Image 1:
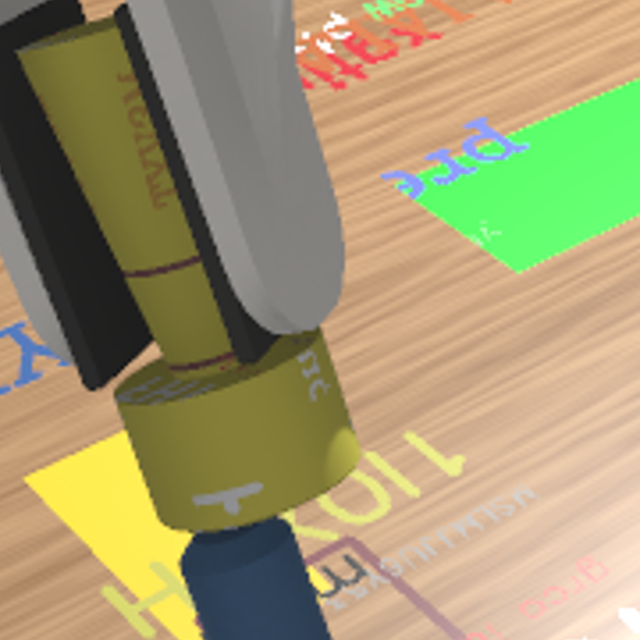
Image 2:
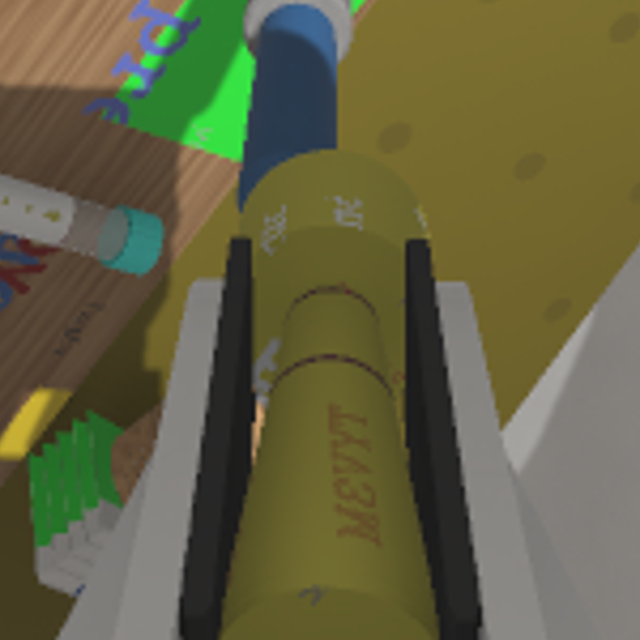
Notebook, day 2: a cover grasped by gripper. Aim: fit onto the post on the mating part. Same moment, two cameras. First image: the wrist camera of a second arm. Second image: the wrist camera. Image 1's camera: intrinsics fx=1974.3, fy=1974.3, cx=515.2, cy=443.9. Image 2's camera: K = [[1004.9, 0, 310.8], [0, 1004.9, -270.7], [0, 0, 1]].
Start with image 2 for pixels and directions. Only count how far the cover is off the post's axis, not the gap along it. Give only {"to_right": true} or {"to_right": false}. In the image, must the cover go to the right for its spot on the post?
{"to_right": false}
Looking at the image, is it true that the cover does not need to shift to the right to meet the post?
Yes
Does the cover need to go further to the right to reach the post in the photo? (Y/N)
N
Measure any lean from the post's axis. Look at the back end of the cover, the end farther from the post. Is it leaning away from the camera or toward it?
Toward it
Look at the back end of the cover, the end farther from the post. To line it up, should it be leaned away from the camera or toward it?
Away
